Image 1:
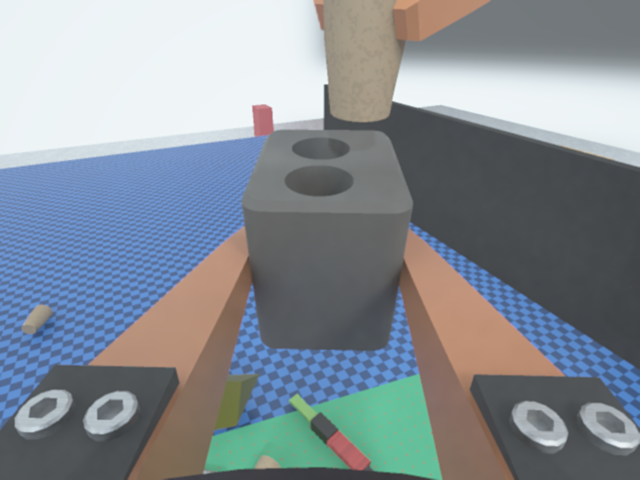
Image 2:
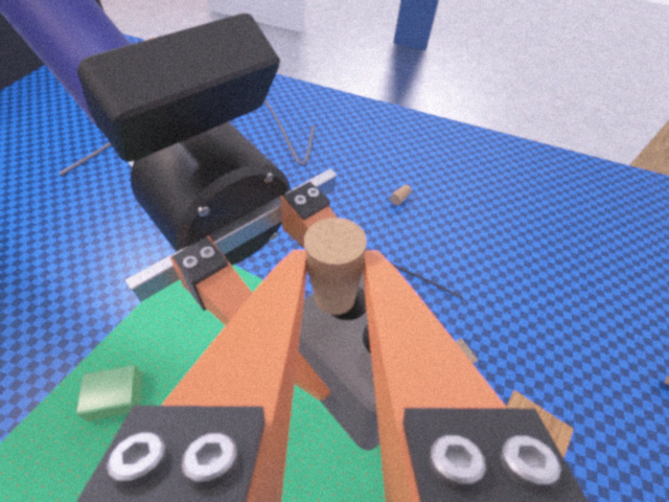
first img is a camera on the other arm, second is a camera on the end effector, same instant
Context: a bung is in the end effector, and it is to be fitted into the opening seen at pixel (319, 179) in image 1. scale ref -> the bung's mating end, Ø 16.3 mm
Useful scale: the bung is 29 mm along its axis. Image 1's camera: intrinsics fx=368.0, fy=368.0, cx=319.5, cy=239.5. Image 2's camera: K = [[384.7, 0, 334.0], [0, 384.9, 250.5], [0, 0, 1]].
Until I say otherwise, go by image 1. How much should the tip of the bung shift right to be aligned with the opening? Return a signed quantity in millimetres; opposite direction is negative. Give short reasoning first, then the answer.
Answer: Tip at (359, 112), opening at (319, 179)
Gap along the axis ≈ 15.2 mm
Pushed straight in, it lands at (355, 174)
Its miss has a component of 36.3 px right
Scale that way ≈ 4.07 px/mm
Offset = 36.3 / 4.07 = 8.9 mm
Final answer: -8.9

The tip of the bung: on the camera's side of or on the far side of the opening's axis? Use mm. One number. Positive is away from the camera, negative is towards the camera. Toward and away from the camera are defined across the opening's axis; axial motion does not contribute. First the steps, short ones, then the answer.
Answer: Image 1: tip at (359, 112), opening at (319, 179)
Image 2: tip at (334, 297), opening at (346, 301)
Let g be the gap along the axis, d the offset away from image 1's camera, and s the offset to the right in image 1
s ≈ 8.9 mm
In image 1 it looks 15.0 mm out along the axis: 0.9 g + 0.44 d - 0.02 s = 15.0
In image 2 it looks 1.0 mm out along the axis: 0.55 g - 0.61 d - 0.57 s = 1.0
Solving: g = 15.1 mm, d = 3.6 mm
Final answer: +3.6

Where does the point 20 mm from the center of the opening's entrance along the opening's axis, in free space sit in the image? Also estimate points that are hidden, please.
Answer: (319, 93)

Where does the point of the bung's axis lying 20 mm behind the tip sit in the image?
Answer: (366, 7)

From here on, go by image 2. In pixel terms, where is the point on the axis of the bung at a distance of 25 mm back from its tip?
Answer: (335, 248)

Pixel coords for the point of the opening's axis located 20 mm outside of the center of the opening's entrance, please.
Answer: (348, 268)

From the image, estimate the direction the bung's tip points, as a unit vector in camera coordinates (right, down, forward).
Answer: [0.00, 0.65, 0.76]

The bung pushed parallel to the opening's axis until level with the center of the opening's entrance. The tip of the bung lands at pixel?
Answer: (334, 320)
